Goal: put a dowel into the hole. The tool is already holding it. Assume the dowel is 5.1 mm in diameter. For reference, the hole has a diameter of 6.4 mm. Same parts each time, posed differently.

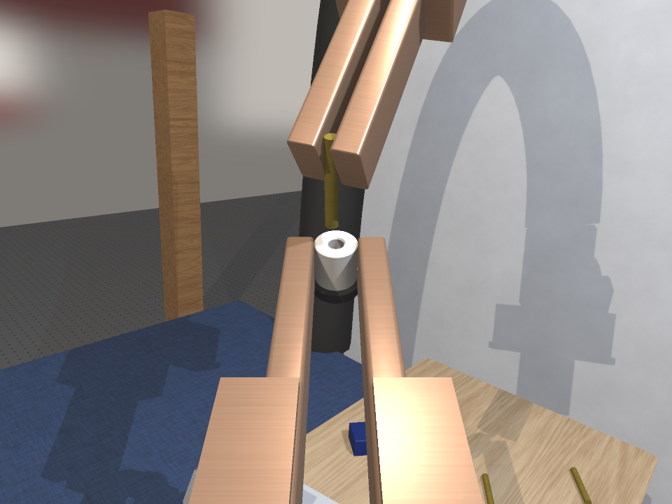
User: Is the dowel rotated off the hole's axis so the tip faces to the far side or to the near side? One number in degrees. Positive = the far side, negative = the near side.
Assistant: 0
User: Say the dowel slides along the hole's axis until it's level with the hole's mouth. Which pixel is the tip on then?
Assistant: [331, 243]
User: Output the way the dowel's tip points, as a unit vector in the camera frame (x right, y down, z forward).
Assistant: [0.00, 0.78, 0.63]

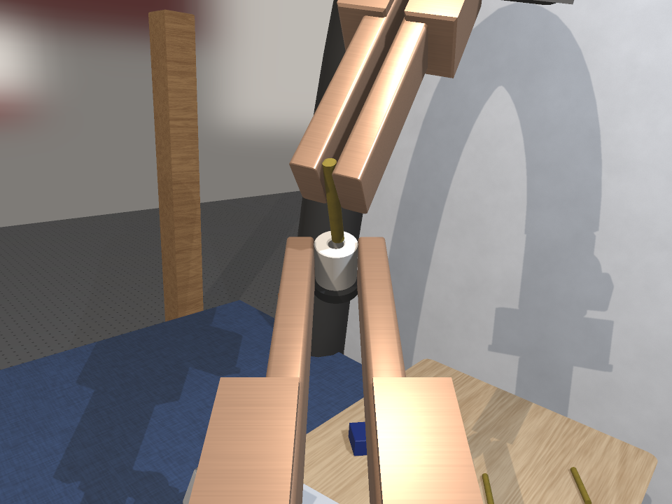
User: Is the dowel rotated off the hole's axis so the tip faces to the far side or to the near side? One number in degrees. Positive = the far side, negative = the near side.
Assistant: 6
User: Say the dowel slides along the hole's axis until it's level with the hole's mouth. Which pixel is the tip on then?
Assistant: [338, 239]
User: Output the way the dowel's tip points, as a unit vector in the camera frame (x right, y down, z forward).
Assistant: [0.08, 0.70, 0.71]

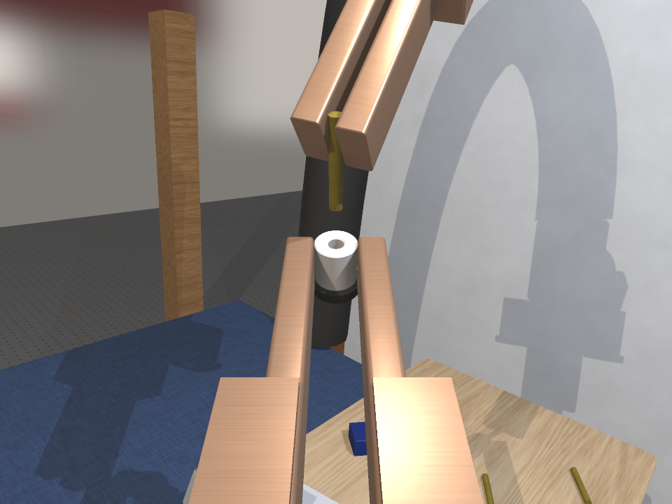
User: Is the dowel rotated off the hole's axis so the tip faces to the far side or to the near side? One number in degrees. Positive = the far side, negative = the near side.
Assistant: 0
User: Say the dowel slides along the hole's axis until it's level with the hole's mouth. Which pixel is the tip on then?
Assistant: [335, 243]
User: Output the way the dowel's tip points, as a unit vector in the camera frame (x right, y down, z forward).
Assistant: [0.00, 0.77, 0.64]

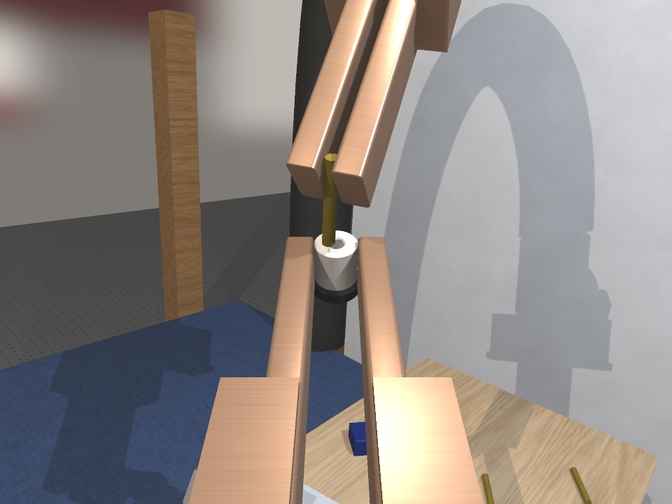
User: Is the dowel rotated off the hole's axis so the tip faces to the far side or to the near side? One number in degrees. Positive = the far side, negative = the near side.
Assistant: 1
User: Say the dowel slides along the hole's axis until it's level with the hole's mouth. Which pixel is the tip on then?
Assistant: [328, 252]
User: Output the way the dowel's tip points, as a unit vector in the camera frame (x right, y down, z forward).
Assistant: [-0.04, 0.76, 0.65]

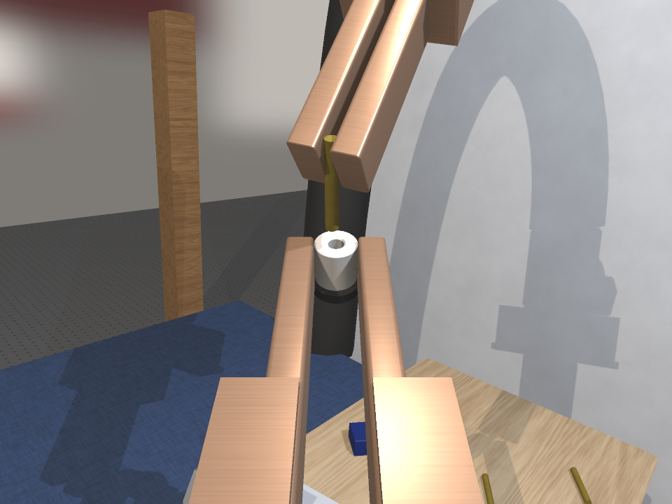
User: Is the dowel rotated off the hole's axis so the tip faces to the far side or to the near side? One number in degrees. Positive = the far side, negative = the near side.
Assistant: 0
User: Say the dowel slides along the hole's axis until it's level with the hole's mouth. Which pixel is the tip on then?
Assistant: [332, 247]
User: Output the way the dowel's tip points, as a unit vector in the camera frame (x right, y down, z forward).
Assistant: [0.00, 0.78, 0.63]

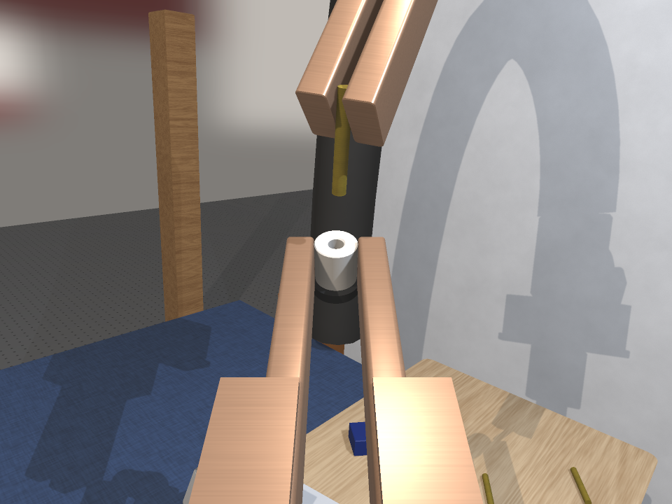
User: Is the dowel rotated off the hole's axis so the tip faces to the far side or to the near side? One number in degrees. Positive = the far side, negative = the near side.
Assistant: -7
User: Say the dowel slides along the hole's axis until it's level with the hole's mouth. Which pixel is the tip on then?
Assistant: [338, 251]
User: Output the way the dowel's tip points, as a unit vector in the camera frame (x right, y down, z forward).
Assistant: [-0.05, 0.84, 0.53]

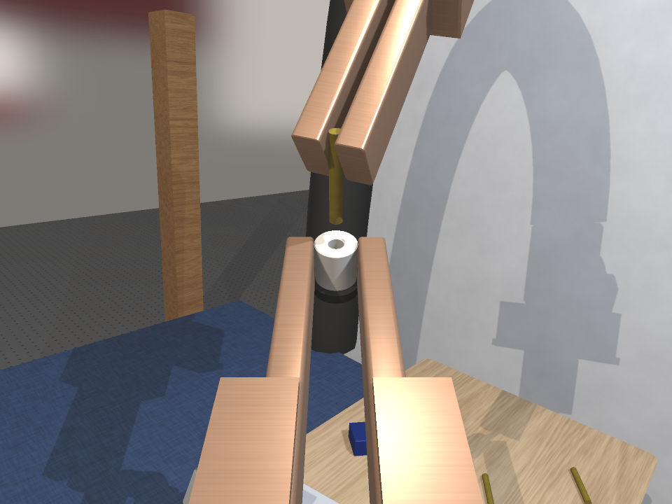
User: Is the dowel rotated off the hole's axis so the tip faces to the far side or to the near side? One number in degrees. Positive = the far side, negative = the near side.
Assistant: 0
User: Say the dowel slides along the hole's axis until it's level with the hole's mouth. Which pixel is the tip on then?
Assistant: [336, 243]
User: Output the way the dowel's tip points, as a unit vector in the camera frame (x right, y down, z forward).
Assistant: [0.00, 0.78, 0.63]

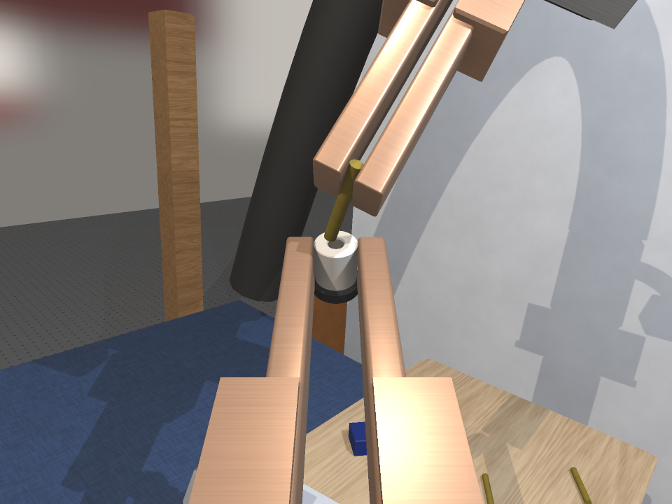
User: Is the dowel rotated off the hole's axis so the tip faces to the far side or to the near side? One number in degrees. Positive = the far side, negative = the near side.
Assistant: 9
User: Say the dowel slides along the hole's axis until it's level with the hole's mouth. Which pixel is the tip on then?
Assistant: [330, 242]
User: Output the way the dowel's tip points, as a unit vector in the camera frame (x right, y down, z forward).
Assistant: [-0.25, 0.65, 0.72]
